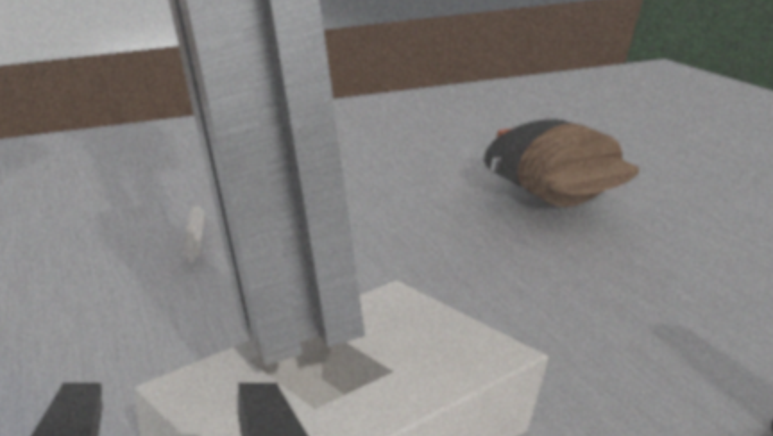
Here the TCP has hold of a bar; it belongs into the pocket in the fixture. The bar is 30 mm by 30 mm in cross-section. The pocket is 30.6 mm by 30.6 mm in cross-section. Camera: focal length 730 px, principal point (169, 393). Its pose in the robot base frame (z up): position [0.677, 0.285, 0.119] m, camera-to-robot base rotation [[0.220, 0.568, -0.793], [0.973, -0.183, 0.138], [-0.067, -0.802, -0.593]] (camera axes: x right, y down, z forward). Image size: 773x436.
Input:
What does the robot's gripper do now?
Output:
Swing the bar's back end 12 degrees right and 6 degrees closer to the camera, pivoting on its lower end. Turn it 22 degrees counterclockwise, as seen from its back end. Move the bar 6.5 mm right and 6.9 mm closer to the camera. Then guide it straight in.
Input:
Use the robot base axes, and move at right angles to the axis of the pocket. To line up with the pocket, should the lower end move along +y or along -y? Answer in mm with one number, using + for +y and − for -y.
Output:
3.2
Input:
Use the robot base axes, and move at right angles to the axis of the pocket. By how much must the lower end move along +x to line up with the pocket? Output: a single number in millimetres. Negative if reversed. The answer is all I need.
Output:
8.9
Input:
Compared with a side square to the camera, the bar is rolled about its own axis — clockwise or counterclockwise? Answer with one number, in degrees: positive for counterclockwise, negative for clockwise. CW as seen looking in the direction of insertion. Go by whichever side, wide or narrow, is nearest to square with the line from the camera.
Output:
12
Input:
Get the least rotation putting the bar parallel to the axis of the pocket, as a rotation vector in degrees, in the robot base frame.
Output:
[-9, 10, 0]
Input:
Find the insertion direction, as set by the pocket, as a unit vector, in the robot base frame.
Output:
[0.00, 0.00, -1.00]
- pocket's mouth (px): (319, 366)
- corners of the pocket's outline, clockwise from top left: (248, 360), (324, 328), (394, 371), (314, 409)
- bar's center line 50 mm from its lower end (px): (270, 168)
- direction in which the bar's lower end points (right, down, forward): [0.25, 0.85, 0.47]
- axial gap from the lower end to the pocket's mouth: 7.7 mm
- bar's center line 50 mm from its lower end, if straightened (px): (307, 170)
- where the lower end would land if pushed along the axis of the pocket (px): (299, 352)
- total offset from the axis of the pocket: 9.5 mm
